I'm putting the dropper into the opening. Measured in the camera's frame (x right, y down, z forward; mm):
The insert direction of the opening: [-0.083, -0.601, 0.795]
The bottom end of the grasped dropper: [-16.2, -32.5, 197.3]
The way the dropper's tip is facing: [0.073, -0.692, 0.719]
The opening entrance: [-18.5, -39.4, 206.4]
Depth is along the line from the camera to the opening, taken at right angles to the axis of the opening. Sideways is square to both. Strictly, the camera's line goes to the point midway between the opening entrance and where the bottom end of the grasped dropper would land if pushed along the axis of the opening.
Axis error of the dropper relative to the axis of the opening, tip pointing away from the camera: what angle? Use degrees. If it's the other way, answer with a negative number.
-7

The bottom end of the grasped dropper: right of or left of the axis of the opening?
Right

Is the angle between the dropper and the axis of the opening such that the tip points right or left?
Right
